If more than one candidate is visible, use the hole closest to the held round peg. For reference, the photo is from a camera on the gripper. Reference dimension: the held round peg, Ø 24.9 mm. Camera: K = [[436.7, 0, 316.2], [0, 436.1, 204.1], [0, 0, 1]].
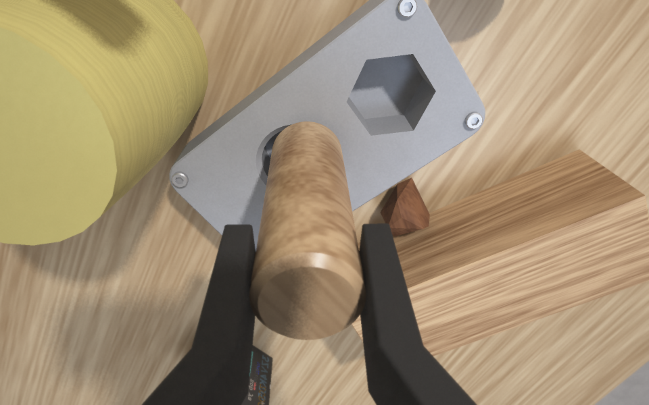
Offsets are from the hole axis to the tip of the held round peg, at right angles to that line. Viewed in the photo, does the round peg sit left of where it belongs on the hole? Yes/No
No
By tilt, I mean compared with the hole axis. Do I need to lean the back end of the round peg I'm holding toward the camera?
Yes.
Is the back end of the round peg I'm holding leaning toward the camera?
No.
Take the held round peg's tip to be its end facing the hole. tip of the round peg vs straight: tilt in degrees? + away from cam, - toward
-2°
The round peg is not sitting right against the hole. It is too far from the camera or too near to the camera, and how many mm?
Too near to the camera, by 4.5 mm.
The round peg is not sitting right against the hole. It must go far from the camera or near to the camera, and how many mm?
Far from the camera, by 4.5 mm.
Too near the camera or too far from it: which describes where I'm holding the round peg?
Too near the camera.
